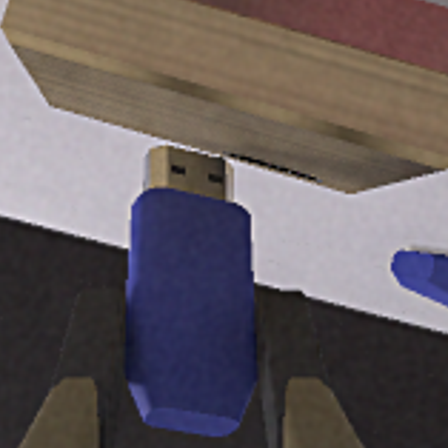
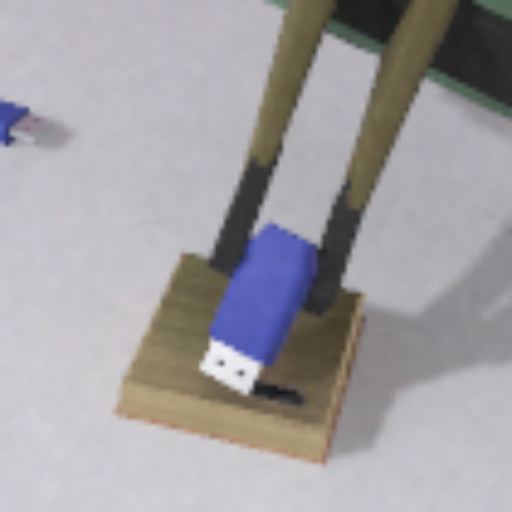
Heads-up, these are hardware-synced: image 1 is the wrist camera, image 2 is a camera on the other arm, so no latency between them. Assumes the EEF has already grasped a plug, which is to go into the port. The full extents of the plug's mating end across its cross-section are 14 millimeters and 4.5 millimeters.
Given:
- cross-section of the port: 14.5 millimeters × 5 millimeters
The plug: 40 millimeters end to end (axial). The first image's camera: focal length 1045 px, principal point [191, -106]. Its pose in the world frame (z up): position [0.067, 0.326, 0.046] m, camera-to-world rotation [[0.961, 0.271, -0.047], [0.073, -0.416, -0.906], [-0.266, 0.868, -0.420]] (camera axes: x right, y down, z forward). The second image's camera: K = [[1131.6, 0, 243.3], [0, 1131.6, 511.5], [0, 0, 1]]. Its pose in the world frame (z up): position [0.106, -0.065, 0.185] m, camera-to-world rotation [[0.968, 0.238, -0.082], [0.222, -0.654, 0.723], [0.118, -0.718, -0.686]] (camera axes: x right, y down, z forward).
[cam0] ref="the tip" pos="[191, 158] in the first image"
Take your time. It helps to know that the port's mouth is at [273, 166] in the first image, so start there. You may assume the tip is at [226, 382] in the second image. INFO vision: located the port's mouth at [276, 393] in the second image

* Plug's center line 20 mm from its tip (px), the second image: [259, 309]
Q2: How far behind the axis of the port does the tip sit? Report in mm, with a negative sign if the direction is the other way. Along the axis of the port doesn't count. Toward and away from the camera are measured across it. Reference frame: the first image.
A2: 2
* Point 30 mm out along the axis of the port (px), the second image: [290, 300]
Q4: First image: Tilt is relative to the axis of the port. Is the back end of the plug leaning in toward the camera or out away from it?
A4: toward
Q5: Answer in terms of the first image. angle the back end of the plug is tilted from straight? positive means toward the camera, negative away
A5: +30°
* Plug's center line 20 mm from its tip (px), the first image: [191, 277]
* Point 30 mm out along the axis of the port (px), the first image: [222, 370]
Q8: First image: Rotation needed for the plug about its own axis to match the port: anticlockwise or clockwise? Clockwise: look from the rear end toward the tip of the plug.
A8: Anticlockwise
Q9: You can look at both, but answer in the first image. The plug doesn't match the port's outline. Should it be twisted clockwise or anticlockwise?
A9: anticlockwise
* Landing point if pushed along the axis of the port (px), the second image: [225, 388]
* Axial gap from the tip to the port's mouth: 2 mm
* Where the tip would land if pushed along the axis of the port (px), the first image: [194, 145]
